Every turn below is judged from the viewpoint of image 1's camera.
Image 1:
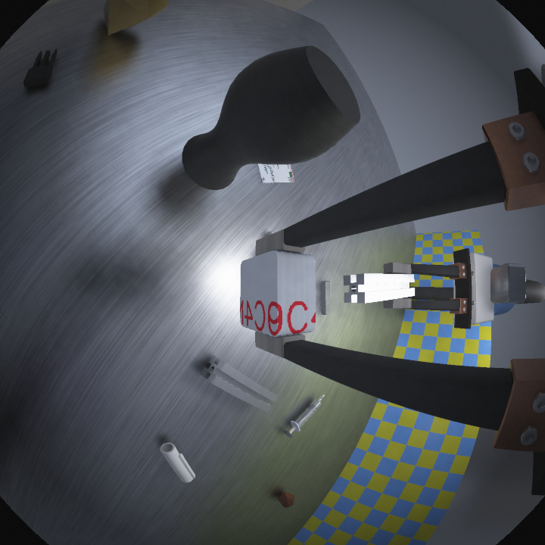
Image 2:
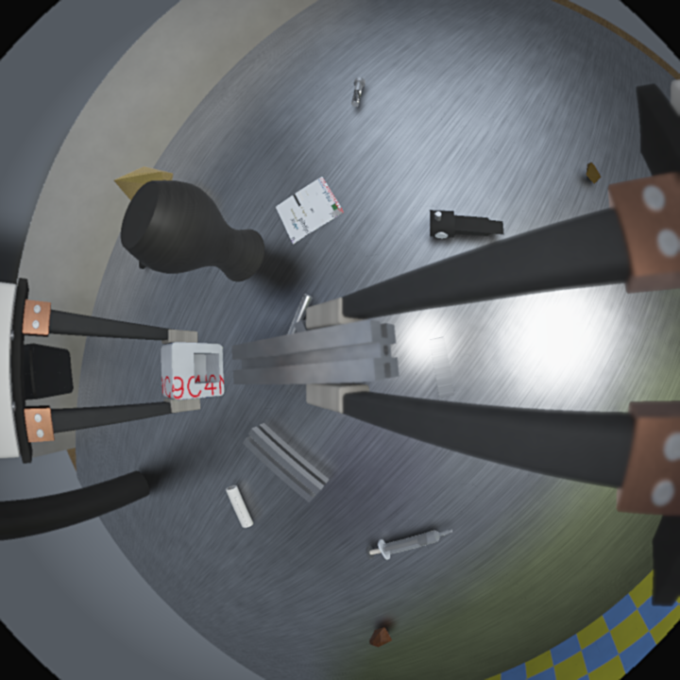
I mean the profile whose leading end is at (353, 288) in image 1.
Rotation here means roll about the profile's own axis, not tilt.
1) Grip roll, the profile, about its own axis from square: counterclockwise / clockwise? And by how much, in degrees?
0°
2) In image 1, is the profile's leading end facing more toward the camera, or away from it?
Toward
